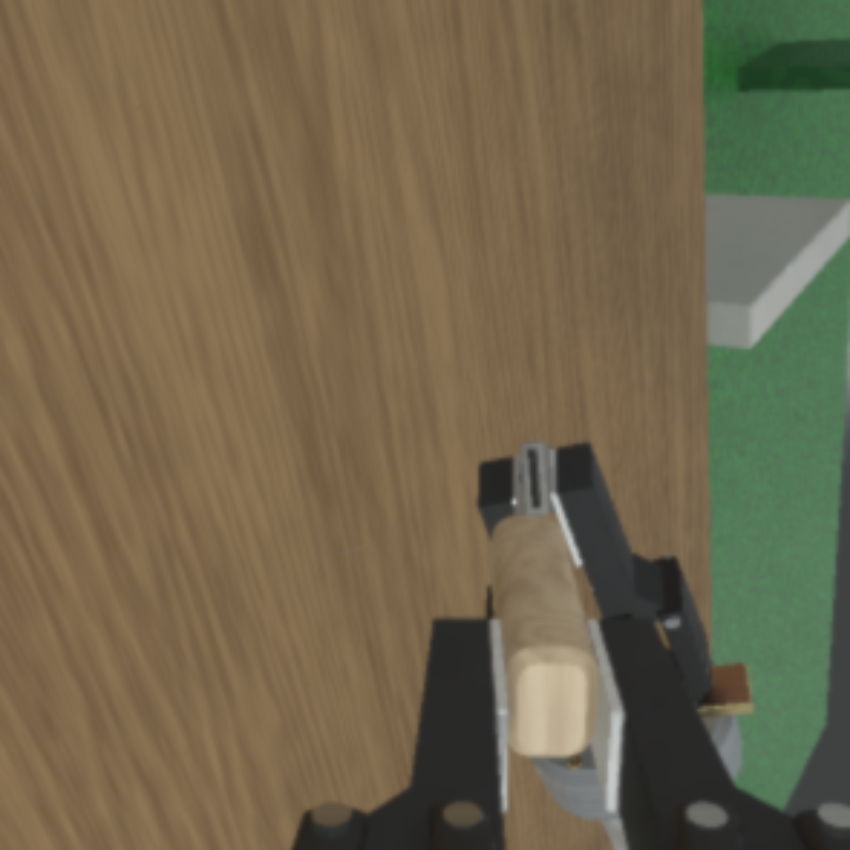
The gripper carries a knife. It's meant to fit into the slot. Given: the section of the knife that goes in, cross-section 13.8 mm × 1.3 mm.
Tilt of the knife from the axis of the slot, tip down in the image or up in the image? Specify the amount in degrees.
up, 20°
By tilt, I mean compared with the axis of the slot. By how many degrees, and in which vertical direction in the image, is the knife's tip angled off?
20° up
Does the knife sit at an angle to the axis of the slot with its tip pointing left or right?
left
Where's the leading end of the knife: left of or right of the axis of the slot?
left
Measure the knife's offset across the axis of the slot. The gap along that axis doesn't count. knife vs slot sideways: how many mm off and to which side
3.4 mm, left
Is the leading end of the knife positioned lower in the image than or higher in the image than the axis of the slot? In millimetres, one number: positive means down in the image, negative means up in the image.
5.3
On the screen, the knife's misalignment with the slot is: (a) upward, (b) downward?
(b) downward
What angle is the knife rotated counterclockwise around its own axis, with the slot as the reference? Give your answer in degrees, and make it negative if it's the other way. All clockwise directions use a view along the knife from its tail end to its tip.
-6
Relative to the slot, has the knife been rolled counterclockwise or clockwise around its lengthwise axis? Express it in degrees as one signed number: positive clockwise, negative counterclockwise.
6
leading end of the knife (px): (516, 498)
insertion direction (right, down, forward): [0.16, -0.01, 0.99]
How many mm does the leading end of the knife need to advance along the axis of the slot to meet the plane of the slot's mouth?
Hard to tell from nearly end-on: about 0 to 22 mm. A side view would help.
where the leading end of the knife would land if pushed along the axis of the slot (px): (521, 499)
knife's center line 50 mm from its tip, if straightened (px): (490, 497)
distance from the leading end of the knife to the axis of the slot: 6.3 mm
